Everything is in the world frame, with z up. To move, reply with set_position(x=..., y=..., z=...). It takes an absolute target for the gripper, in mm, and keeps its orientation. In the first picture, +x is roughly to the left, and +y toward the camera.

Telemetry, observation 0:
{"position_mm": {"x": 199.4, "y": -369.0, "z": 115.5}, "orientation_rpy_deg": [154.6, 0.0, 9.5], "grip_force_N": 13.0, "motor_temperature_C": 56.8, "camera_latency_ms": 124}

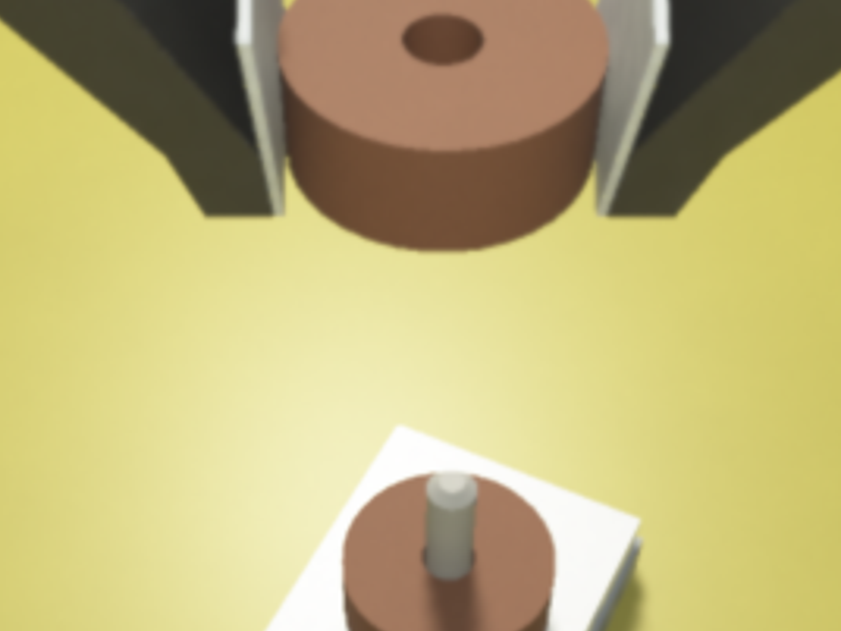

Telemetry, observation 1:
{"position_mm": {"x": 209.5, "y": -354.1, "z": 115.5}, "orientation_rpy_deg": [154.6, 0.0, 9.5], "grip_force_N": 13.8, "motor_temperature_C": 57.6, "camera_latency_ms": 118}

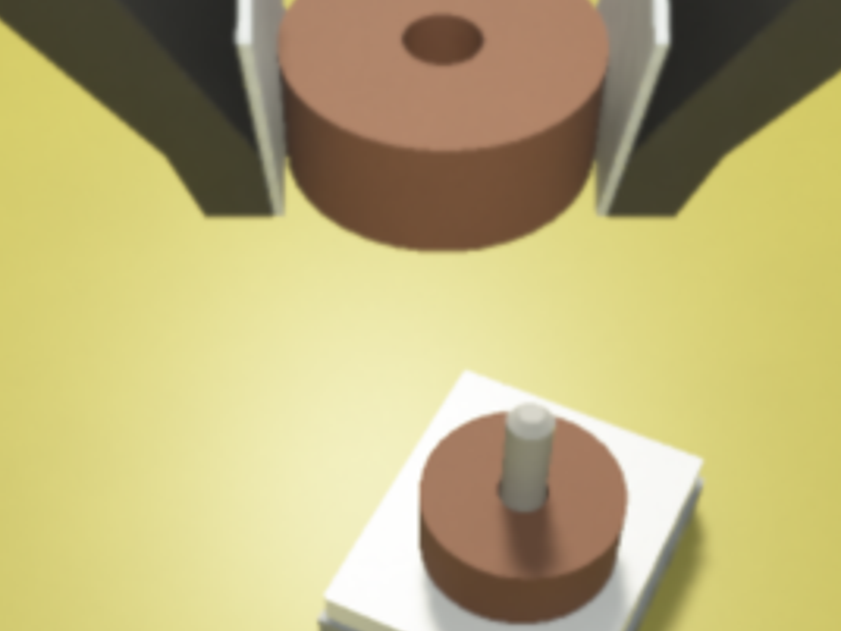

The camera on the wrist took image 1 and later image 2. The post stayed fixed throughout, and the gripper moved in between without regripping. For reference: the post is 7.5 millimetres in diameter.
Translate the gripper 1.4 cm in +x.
set_position(x=223.5, y=-354.1, z=115.5)
